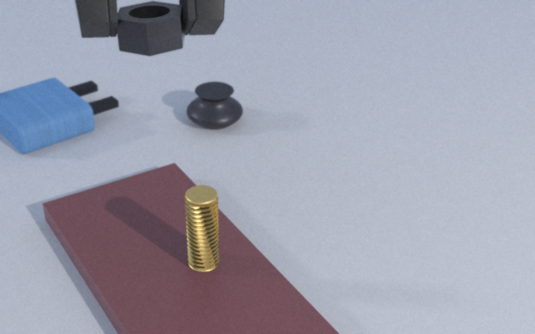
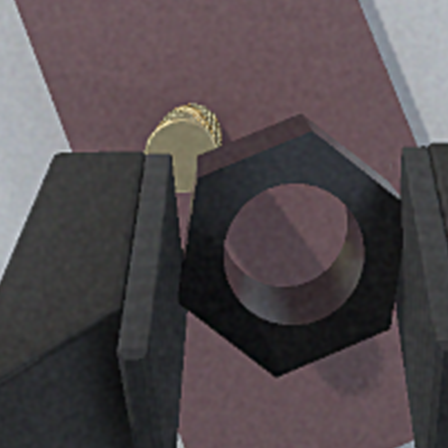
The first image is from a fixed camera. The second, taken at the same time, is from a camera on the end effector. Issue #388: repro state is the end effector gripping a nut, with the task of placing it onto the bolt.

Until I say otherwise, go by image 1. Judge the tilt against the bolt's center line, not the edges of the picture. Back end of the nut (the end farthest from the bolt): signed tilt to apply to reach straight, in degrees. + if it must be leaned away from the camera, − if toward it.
-4.3°

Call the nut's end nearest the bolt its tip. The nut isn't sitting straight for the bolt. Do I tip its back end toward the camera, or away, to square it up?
Toward

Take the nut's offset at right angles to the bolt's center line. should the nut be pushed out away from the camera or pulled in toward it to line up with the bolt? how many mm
pushed out away from the camera, 1.4 mm

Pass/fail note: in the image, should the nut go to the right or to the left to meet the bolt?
To the right

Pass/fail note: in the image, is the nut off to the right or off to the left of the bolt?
Off to the left

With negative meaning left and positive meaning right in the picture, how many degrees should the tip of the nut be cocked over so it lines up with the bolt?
-2.4°

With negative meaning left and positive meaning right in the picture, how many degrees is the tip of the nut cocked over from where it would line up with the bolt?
2.4°
